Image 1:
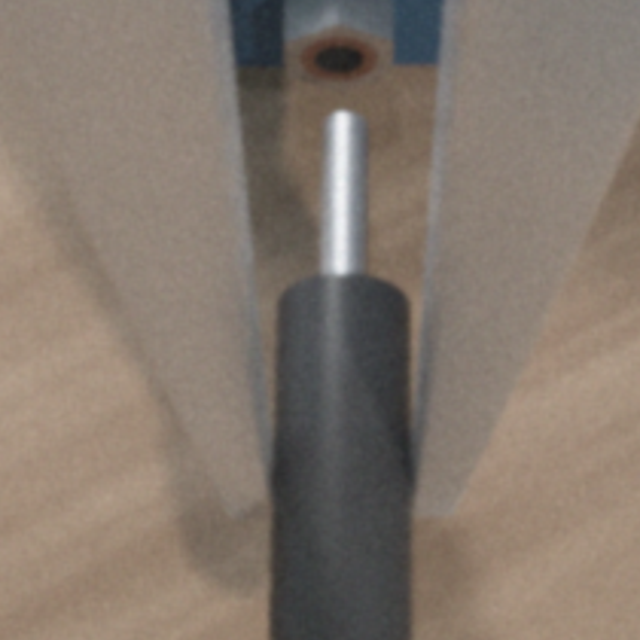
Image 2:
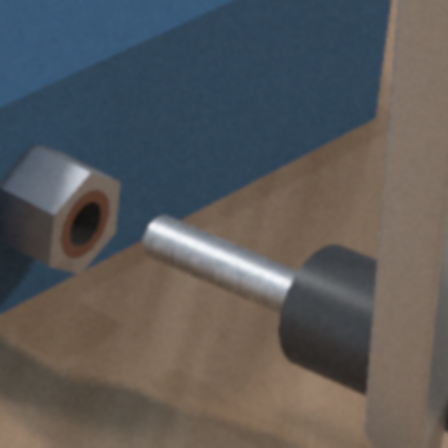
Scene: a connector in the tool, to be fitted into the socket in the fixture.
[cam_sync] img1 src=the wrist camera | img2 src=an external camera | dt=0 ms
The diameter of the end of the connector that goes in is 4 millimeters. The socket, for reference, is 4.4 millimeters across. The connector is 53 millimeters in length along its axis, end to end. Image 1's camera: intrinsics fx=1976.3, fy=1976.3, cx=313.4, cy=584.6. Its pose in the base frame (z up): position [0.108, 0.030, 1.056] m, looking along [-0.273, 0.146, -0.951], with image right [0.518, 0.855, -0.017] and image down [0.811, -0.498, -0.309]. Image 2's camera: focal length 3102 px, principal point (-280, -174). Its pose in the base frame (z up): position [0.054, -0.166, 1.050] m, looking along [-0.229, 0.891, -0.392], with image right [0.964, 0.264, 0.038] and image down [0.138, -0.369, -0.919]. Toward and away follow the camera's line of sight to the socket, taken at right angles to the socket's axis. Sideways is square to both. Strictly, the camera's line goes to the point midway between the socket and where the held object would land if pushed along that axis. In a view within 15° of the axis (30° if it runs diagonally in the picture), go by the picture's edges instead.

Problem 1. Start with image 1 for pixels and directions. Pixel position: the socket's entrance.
(338, 59)

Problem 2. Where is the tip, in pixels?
(345, 121)

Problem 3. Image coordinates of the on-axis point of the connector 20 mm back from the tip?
(343, 329)

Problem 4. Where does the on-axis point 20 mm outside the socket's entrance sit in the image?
(340, 269)

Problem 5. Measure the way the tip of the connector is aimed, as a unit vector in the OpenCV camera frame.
[0.01, -0.92, 0.38]

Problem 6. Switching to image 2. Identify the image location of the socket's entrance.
(85, 224)

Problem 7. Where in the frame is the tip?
(153, 234)

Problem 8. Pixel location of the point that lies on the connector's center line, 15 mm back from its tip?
(289, 292)

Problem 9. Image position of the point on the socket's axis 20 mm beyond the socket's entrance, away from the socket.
(263, 315)

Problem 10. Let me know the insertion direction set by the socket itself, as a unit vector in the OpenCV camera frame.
[-0.69, -0.31, 0.65]

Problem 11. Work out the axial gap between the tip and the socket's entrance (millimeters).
7.2

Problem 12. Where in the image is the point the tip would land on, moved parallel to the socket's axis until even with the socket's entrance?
(90, 202)

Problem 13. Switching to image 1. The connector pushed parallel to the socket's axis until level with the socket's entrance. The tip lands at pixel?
(344, 45)

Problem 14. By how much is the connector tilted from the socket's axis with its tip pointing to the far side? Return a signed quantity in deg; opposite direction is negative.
4

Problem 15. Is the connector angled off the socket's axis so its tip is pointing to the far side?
Yes

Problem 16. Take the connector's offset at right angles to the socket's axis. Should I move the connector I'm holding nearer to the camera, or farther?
I should move it farther.

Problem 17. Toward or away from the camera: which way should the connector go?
Away from the camera

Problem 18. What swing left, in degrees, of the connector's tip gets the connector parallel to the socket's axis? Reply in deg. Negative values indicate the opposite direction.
1

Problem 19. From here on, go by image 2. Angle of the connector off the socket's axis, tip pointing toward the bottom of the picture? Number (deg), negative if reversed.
3

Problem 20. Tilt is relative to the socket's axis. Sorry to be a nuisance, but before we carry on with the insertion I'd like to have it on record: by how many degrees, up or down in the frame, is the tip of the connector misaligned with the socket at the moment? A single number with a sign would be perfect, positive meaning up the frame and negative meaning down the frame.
-3°
